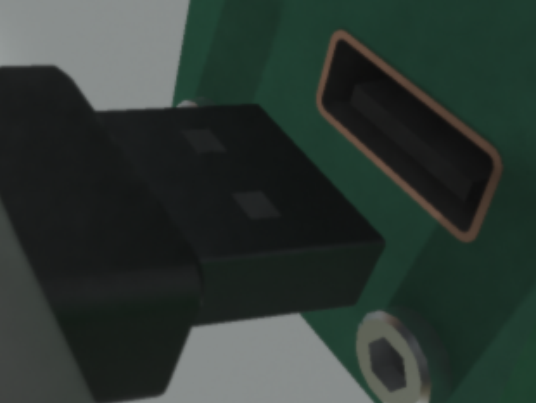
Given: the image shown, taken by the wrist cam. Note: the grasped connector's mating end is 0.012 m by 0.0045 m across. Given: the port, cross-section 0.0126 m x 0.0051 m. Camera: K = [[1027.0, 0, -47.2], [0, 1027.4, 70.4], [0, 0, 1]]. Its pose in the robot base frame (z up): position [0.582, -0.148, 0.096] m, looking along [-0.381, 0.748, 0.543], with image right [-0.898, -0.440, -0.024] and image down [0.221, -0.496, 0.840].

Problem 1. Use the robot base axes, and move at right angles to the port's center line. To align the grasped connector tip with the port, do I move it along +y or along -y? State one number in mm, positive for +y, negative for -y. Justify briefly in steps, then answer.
Move down in the image ≈ -2.5 mm, along [0.09, -0.70, 0.71]
Move farther from the camera ≈ -0.9 mm, along [-0.09, 0.71, 0.70]
y: -2.5 × -0.7 + -0.9 × 0.71 = 1.1 mm
=> 1.1
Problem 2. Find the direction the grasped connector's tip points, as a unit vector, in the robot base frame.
[-0.98, -0.14, 0.14]
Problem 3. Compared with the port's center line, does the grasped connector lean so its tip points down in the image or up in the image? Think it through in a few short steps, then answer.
Tip at (305, 198)
10 mm back along its center line: (143, 211)
If it were straight, that would be at (140, 235)
The difference has a component of 23.1 px up in the image
At about 19.94 px/mm, that's 23.1 / 19.94 = 1.2 mm
Its tail end leans asin(1.2 / 10) = 7° that way, so its tip points down in the image
=> down
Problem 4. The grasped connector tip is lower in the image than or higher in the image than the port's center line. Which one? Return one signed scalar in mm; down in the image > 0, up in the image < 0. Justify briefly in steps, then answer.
Tip at (305, 198), port at (399, 129)
Gap along the axis ≈ 6.3 mm
Pushed straight in, it lands at (401, 176)
Its miss has a component of 46.0 px down in the image
Scale that way ≈ 18.29 px/mm
Offset = 46.0 / 18.29 = 2.5 mm
=> 2.5
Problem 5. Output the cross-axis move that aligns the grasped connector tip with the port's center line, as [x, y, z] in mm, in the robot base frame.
[-0.1, 1.1, -2.4]
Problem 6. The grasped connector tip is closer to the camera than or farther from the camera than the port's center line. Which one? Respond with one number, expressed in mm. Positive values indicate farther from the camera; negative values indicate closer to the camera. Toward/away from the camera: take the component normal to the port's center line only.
0.9
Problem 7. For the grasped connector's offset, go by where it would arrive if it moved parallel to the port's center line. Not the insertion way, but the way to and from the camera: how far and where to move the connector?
0.9 mm closer to the camera
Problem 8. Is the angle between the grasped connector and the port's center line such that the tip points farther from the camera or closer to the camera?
farther
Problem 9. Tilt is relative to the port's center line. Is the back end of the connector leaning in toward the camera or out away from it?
toward
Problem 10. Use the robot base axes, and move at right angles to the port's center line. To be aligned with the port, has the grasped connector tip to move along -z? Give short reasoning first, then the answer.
Move down in the image ≈ -2.5 mm, along [0.09, -0.70, 0.71]
Move farther from the camera ≈ -0.9 mm, along [-0.09, 0.71, 0.70]
z: -2.5 × 0.71 + -0.9 × 0.7 = -2.4 mm
=> yes
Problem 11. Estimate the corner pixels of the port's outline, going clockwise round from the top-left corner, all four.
(339, 34), (497, 159), (467, 237), (320, 105)
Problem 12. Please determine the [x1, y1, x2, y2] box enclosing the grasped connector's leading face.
[235, 100, 391, 308]
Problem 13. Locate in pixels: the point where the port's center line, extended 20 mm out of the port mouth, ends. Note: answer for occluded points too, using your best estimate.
(70, 199)
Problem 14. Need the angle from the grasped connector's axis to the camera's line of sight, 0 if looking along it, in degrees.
52°
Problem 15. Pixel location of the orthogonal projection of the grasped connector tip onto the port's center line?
(302, 150)
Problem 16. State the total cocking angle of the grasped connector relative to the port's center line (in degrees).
8°
